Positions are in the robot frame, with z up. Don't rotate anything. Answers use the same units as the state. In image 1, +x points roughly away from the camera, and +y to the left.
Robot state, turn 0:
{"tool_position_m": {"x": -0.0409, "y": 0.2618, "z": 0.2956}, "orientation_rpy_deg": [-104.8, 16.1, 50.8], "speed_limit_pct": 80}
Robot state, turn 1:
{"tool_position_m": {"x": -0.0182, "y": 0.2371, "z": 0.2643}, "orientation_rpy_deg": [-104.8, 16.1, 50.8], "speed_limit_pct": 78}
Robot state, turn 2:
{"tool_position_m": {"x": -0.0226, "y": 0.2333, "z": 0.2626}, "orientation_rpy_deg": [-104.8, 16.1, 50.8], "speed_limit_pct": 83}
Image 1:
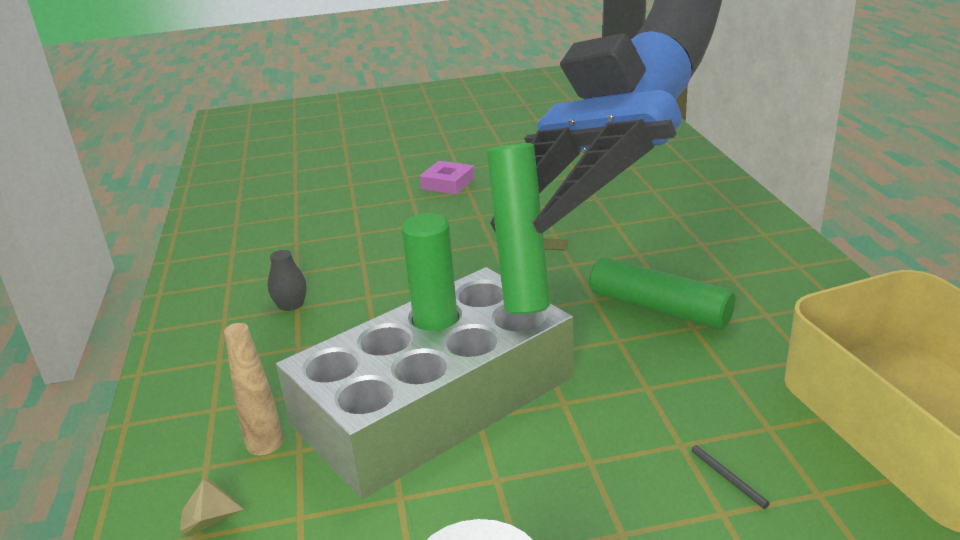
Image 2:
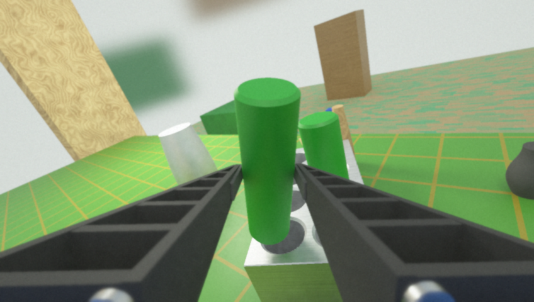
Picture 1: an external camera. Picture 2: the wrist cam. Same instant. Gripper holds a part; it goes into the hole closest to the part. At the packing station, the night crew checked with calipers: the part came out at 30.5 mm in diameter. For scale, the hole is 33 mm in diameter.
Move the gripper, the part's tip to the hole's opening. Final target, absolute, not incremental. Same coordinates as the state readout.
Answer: {"x": -0.0166, "y": 0.2391, "z": 0.2541}
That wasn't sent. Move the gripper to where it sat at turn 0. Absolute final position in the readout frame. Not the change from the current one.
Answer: {"x": -0.0409, "y": 0.2618, "z": 0.2956}
